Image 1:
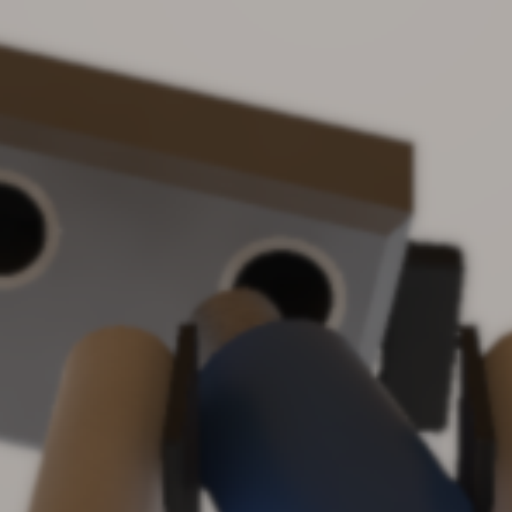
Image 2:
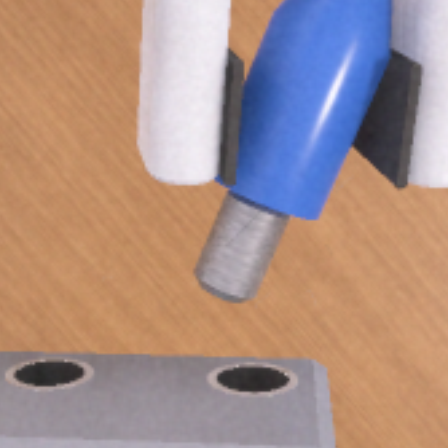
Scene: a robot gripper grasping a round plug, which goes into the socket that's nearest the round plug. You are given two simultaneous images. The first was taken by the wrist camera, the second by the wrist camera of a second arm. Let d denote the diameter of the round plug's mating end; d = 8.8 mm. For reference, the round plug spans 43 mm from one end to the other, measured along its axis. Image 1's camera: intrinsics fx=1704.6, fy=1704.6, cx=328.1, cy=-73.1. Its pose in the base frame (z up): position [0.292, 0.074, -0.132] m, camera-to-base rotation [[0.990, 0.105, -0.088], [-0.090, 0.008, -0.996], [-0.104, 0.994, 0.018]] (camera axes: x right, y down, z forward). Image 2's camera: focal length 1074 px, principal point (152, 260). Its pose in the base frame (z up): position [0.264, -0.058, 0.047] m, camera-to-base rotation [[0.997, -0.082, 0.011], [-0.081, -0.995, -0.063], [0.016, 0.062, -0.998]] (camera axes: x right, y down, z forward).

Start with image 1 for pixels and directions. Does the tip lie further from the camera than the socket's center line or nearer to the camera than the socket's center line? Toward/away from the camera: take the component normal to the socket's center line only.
nearer
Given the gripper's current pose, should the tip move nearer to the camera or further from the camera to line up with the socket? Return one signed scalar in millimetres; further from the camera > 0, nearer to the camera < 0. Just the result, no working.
1.4
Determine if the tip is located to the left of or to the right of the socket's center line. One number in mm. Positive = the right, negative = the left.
-4.3
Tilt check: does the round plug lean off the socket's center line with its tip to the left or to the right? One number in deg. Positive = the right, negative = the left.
-22
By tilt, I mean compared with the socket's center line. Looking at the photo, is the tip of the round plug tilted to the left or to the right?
To the left.
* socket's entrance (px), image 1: (282, 297)
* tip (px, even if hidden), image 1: (226, 329)
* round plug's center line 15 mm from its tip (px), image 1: (280, 416)
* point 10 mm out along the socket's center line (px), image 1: (273, 346)
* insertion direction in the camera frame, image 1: [0.05, -0.21, 0.98]
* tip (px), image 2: (220, 292)
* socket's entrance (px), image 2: (252, 379)
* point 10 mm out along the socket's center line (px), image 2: (253, 306)
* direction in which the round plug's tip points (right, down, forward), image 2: [-0.37, 0.90, 0.24]
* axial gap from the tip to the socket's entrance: 11.5 mm
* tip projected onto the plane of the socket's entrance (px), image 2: (220, 374)
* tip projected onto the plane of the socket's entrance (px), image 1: (240, 274)
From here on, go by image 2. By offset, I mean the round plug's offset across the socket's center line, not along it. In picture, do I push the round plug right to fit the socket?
Yes
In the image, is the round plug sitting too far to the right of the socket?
No
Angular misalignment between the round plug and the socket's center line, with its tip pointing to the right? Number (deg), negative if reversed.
-22
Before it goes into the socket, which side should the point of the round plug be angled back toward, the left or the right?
It should be angled back toward the right.
